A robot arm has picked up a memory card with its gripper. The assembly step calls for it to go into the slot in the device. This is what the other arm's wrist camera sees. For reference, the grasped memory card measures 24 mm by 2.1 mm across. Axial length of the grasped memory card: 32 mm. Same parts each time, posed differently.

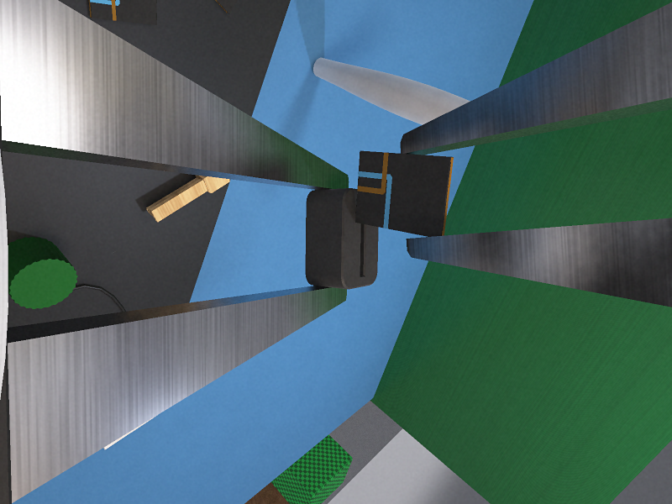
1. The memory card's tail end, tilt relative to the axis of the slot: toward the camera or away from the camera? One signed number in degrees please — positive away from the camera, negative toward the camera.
-3
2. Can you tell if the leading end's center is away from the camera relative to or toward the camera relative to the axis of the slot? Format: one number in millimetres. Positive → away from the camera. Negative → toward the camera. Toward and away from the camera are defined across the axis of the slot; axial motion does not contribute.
-6
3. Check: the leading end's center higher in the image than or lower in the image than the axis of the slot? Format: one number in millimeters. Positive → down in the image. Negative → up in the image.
-19

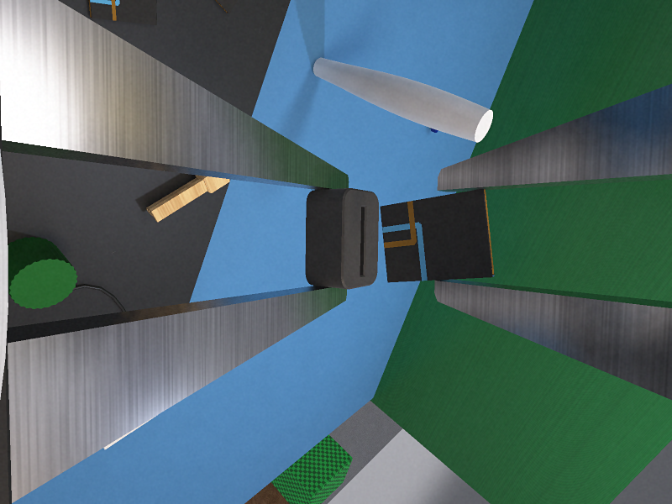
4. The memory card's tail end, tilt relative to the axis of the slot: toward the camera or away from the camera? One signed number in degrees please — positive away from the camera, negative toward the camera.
0
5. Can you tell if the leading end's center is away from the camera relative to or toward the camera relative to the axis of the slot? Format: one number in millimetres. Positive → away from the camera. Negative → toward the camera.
-11
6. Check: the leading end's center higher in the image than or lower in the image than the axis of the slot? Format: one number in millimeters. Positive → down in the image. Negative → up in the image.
+1
